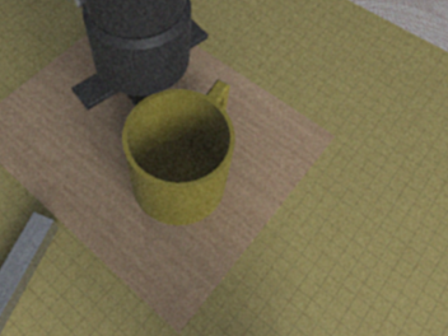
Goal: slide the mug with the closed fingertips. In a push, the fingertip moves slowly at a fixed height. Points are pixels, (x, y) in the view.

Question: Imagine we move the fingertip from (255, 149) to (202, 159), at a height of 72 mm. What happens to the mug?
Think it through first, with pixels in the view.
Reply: In the view, it goes mostly left.
The center of mass is at (182, 157). Projected to the push's height, it's at (182, 133).
The push's line passes below the center of mass.
Pushing left, below the center of mass, turns it clockwise.
Answer: It slides, and turns clockwise by about 25° (seen from above).
